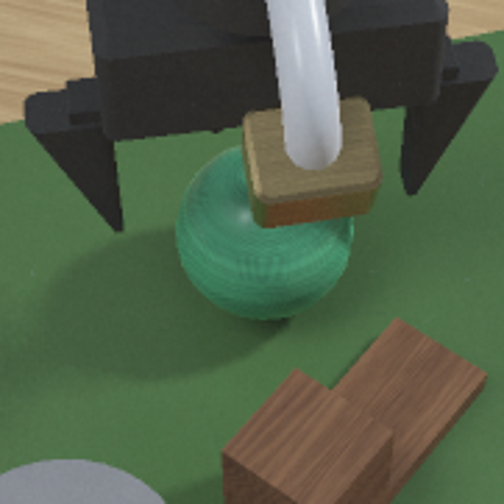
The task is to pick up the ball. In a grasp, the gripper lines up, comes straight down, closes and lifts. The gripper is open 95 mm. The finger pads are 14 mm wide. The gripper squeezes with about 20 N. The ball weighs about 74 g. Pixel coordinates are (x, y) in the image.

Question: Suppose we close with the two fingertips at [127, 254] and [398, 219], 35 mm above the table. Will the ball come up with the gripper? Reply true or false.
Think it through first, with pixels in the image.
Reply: Way in: clear.
The fingers overlap it by 27 mm from their tips.
Width at the pads: 60 mm
Once gripped, the pads press on it about 10° from head-on.
Weight: about 74 g
Center of mass: [264, 230], 5 mm horizontally from the middle of where it's gripped
The pads can hold that.
Answer: true
